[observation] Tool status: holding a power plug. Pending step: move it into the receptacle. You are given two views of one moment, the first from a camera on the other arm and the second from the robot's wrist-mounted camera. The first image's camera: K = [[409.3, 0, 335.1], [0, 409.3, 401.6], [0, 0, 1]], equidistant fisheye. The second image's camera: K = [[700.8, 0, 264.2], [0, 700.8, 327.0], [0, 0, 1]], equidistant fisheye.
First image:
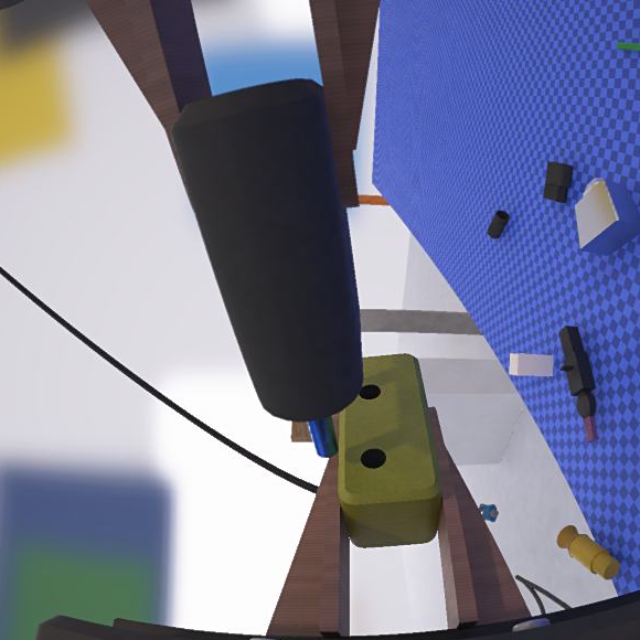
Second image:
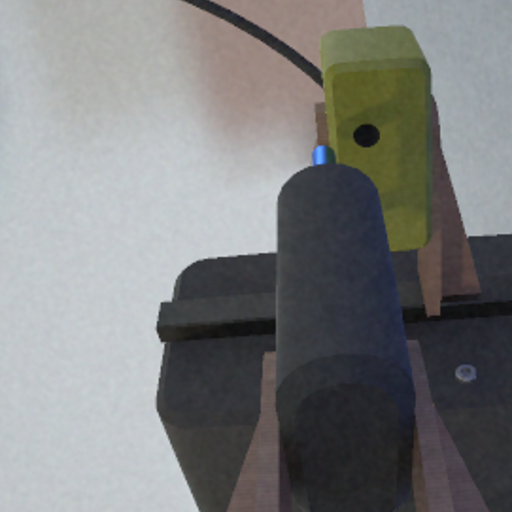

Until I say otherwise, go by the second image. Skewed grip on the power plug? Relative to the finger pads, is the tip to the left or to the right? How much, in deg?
0 degrees
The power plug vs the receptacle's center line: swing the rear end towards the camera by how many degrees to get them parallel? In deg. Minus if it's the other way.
1
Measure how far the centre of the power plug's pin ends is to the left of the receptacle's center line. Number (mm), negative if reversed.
8.3
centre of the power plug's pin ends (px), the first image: (328,413)
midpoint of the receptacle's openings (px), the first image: (371,422)
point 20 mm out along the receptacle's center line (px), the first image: (361,344)
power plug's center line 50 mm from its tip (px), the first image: (273,155)
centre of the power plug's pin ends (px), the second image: (327,198)
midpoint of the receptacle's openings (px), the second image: (369,179)
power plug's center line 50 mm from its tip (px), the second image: (345,406)
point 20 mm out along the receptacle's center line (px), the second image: (380,239)
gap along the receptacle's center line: 4.4 mm
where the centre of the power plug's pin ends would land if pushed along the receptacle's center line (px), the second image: (326,185)
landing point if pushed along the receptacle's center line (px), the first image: (332,428)
